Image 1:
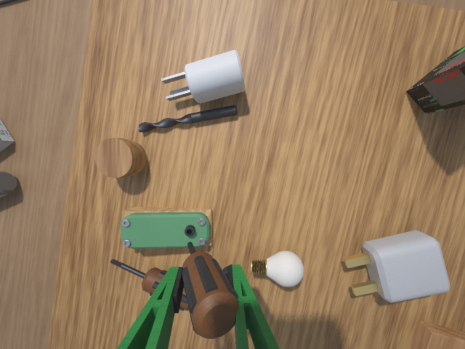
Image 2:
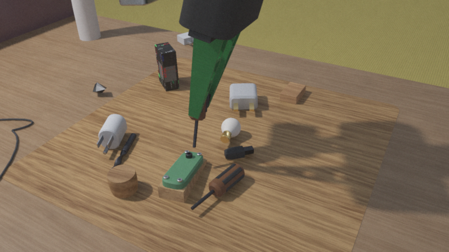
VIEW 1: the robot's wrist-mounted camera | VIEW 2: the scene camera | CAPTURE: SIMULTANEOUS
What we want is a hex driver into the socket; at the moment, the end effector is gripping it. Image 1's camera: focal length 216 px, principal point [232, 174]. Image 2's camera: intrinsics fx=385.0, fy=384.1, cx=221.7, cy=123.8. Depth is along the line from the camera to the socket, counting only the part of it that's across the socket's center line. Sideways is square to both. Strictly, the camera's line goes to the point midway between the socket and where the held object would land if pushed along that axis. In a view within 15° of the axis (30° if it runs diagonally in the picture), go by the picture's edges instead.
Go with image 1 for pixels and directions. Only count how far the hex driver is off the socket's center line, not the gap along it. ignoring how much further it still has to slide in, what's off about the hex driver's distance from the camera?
it's too far
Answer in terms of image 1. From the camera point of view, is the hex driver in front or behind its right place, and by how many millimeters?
Behind, 5.0 mm
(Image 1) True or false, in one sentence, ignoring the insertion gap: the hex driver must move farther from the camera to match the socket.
False, it must not move farther from the camera.
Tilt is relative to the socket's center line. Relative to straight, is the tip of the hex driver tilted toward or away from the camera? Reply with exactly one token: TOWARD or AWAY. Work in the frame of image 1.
AWAY
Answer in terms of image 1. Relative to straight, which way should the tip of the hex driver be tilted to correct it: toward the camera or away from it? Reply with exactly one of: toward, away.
toward
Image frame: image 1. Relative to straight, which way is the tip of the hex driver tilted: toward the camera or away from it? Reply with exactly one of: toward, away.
away
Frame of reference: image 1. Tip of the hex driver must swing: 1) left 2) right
2
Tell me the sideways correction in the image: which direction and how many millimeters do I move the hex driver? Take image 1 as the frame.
Left, 3.4 mm
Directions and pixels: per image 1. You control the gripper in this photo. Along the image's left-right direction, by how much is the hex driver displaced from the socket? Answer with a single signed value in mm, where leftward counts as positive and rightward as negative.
-3.4 mm
